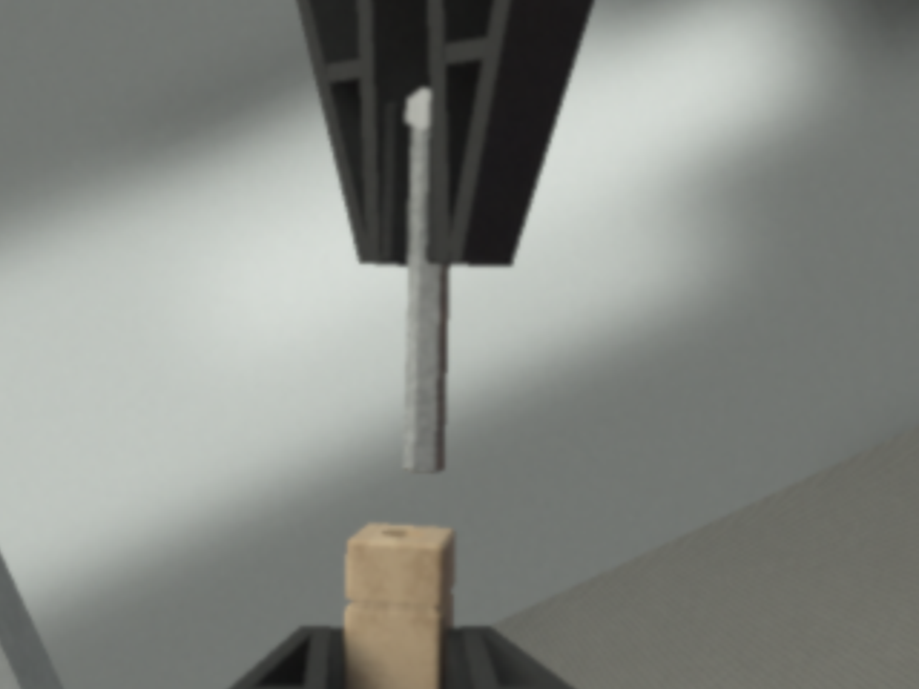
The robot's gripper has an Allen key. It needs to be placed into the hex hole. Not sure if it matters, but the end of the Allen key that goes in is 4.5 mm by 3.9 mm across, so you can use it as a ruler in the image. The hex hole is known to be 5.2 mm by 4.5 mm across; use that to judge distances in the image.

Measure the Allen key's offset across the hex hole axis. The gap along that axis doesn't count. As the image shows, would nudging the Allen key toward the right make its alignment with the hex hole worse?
Yes
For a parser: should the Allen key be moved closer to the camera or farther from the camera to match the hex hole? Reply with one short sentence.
It should be moved farther from the camera.
